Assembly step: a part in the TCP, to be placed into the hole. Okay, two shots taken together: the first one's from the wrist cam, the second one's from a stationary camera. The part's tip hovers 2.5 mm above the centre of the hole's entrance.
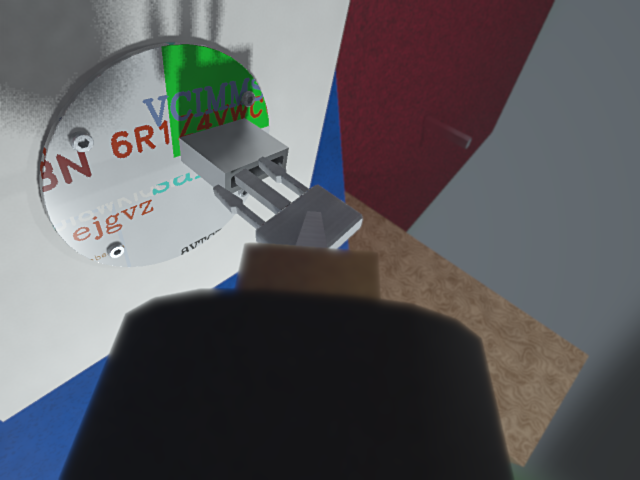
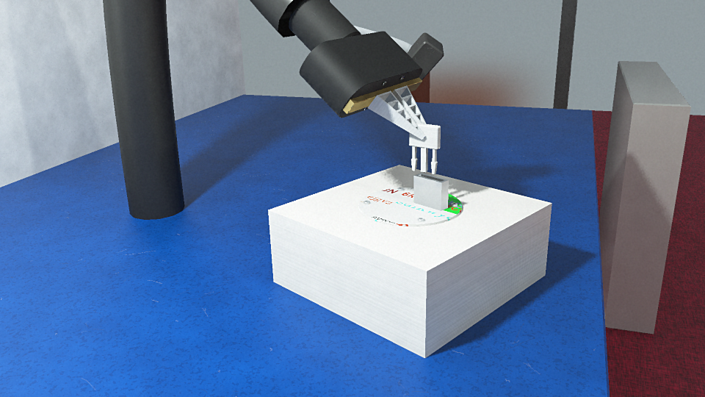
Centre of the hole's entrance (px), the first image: (258, 171)
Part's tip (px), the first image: (239, 175)
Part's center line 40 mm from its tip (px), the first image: (319, 235)
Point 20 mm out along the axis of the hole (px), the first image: (294, 196)
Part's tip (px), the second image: (424, 171)
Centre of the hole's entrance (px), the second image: (431, 177)
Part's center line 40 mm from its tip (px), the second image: (424, 131)
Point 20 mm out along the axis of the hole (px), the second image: (431, 157)
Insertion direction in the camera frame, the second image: [0.02, 0.94, 0.34]
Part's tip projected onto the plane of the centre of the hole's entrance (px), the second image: (424, 174)
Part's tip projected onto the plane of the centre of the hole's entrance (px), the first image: (235, 172)
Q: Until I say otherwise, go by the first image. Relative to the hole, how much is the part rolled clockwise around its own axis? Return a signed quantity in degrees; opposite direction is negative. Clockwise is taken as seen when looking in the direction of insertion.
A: -11
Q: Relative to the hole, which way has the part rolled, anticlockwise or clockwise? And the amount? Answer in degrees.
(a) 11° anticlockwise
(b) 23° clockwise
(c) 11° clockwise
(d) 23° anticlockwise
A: a
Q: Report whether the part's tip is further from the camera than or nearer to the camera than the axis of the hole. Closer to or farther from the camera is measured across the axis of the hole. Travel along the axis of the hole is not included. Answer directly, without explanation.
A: Nearer
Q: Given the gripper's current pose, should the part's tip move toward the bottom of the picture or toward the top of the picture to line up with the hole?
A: Up
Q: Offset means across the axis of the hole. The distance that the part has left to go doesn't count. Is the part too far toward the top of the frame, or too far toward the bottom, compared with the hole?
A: Too far toward the bottom
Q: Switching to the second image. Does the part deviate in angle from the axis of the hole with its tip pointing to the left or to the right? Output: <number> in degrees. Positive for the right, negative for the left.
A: 0
